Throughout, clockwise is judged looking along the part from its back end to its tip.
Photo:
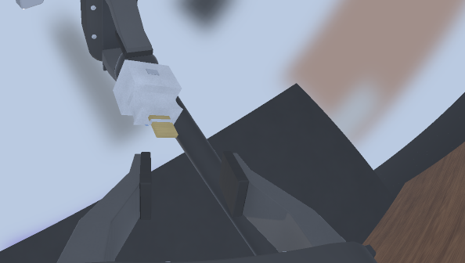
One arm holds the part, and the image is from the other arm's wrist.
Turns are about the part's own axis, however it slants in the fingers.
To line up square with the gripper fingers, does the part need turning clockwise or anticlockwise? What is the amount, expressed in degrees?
Clockwise, 17°
